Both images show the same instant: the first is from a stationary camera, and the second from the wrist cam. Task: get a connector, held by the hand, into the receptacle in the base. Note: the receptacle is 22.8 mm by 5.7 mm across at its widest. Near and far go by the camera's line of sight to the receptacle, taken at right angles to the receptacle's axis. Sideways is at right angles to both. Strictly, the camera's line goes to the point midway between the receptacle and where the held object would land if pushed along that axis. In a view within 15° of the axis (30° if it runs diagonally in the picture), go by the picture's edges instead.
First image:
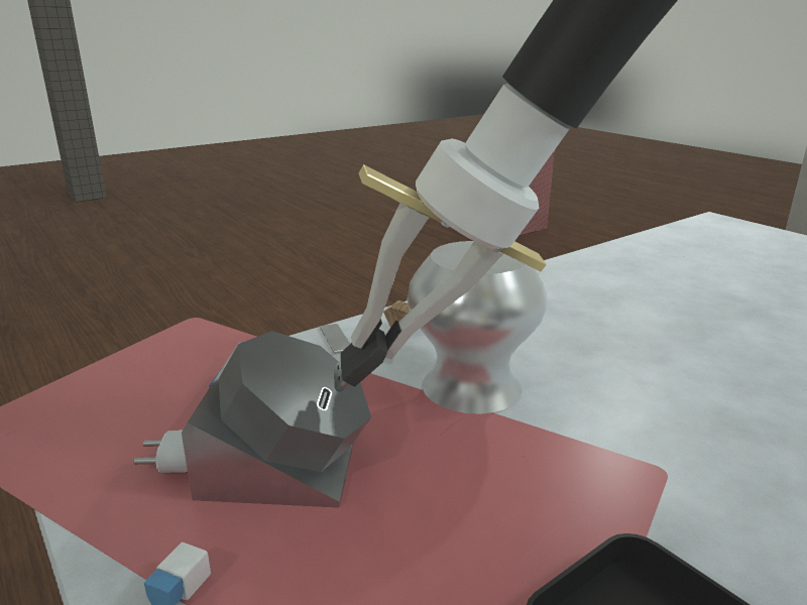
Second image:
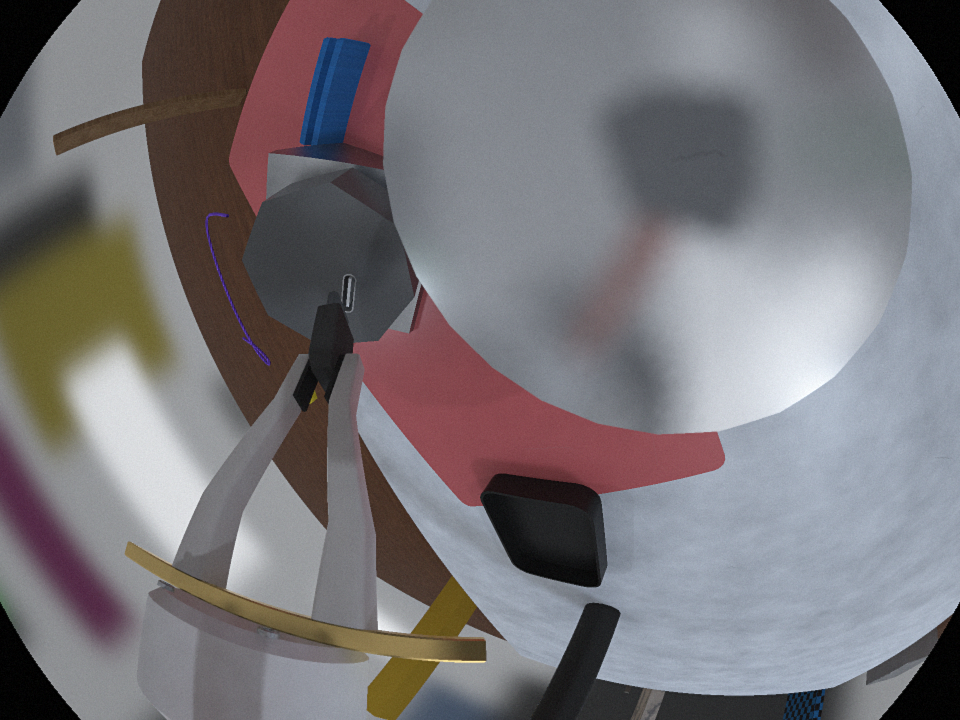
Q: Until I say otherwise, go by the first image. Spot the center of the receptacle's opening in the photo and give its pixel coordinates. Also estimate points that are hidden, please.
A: (324, 398)
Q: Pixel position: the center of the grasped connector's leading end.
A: (336, 379)
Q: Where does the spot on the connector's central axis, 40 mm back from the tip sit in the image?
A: (378, 341)
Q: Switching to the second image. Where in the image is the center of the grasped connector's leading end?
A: (338, 308)
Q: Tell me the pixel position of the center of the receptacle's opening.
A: (348, 294)
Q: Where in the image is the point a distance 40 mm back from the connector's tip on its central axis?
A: (329, 377)
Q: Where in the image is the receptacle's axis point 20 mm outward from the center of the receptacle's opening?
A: (335, 317)
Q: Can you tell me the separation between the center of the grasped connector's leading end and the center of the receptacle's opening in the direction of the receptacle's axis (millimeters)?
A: 16 mm
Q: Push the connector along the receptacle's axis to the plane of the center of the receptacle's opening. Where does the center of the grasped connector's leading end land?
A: (348, 290)
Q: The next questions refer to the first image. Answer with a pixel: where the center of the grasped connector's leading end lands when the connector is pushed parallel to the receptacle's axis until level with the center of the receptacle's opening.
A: (325, 396)
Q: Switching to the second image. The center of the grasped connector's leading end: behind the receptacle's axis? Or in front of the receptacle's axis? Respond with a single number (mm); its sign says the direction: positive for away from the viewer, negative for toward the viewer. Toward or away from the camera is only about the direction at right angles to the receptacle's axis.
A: -2
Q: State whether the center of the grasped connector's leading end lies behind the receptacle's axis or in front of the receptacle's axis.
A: In front
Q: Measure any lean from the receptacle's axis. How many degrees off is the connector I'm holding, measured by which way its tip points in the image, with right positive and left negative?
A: -13°
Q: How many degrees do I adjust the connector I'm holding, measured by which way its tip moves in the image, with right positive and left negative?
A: 13°
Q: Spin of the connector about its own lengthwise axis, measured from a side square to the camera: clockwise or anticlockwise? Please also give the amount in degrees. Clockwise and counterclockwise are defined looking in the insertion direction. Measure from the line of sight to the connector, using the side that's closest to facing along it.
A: Anticlockwise, 23 deg
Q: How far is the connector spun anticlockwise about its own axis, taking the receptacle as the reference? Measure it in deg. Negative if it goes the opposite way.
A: 18
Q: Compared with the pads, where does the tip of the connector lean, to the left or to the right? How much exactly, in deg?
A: Left, 10 deg
